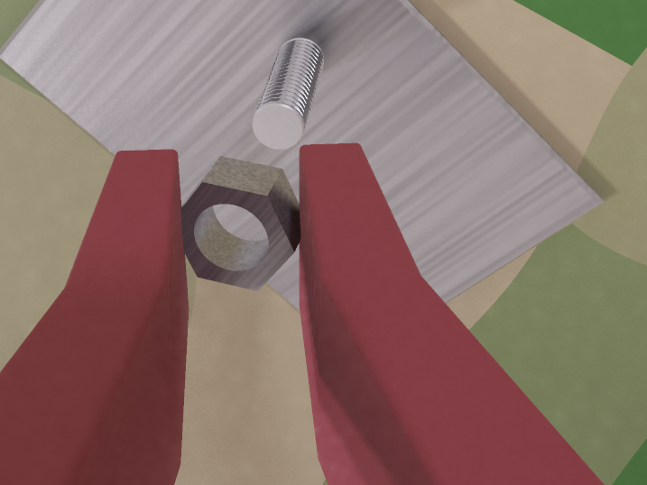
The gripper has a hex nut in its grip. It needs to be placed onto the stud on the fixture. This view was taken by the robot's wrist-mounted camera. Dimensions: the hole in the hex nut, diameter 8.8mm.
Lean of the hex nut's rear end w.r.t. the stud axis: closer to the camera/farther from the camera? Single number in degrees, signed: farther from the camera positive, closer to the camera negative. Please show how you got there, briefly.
Leading end at (248, 208)
10 mm back along its center line: (222, 253)
If it were straight, that would be at (230, 258)
The difference has a component of 2.4 px closer to the camera
At about 7.13 px/mm, that's 2.4 / 7.13 = 0.3 mm
Its rear end leans asin(0.3 / 10) = 2° that way, so its leading end points farther from the camera
So: -2
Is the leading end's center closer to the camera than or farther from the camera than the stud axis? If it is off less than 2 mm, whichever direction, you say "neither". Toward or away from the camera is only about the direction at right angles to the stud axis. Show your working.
Leading end at (248, 208), stud at (277, 127)
Gap along the axis ≈ 29.9 mm
Pushed straight on, it lands at (287, 93)
Its miss has a component of 35.6 px closer to the camera
Scale that way ≈ 6.12 px/mm
Offset = 35.6 / 6.12 = 5.8 mm
So: Closer
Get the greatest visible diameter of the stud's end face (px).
52 px
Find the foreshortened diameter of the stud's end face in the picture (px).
45 px
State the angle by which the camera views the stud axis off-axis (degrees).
30°
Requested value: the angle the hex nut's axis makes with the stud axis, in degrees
7°
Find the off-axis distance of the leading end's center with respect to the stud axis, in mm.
5.8 mm
